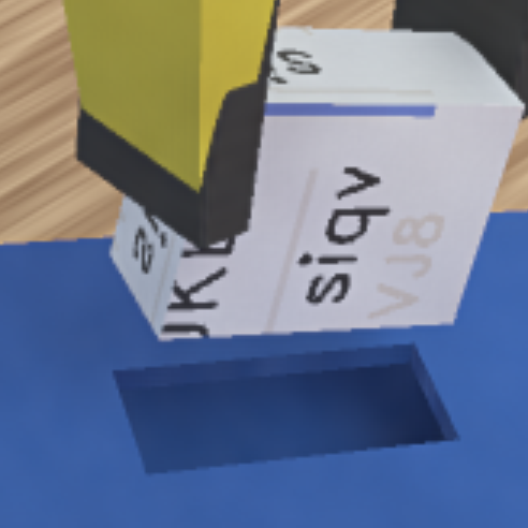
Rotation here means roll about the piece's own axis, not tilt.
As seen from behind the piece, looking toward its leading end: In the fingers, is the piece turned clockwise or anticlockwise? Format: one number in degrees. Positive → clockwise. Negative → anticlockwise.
20

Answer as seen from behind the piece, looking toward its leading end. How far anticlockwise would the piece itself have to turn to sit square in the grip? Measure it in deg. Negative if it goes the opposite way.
20

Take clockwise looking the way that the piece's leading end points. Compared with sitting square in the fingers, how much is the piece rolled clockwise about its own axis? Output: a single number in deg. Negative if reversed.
20
